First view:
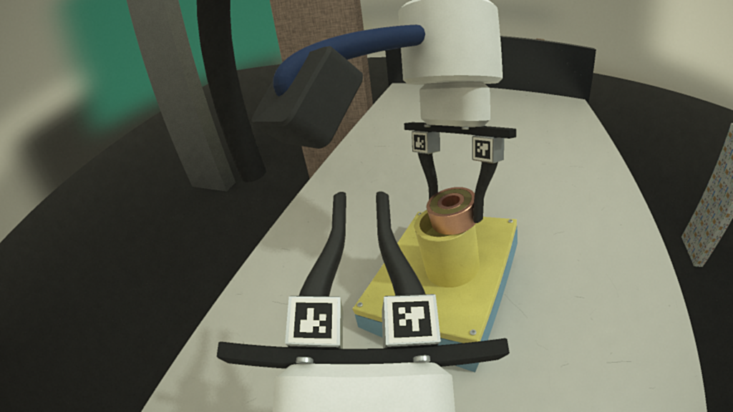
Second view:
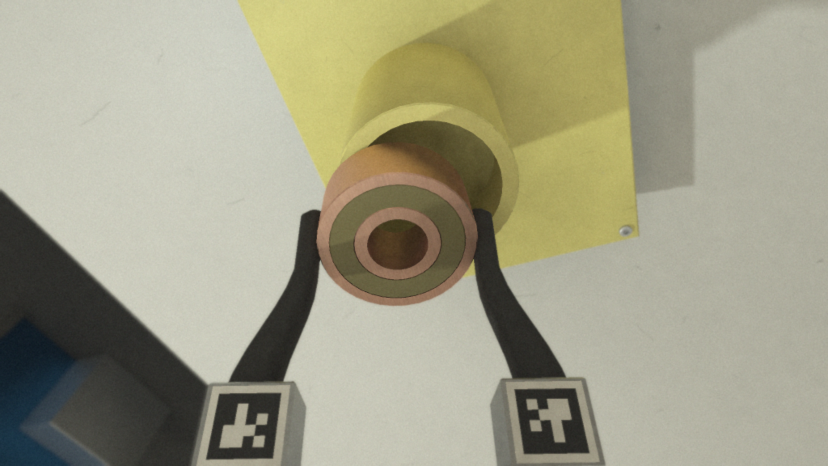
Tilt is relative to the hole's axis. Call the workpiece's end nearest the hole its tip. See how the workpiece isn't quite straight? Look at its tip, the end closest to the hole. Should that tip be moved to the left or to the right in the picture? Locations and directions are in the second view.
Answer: Right
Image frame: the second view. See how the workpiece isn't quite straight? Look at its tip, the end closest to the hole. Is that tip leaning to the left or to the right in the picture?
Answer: Left
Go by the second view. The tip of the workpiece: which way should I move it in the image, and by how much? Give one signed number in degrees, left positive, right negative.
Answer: -3°
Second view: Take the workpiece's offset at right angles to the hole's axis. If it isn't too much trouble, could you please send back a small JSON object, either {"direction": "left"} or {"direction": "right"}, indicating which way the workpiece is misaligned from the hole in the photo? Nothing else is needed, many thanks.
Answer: {"direction": "left"}
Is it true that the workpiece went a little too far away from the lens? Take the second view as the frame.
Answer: Yes
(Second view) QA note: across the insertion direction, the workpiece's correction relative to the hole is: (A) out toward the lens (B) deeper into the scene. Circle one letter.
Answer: A
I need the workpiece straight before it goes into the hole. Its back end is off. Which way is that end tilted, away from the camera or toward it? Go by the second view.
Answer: Toward the camera.
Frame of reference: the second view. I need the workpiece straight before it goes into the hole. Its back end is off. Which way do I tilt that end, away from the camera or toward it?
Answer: Away from the camera.
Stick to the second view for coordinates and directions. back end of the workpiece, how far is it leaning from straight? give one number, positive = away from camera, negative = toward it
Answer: -2°
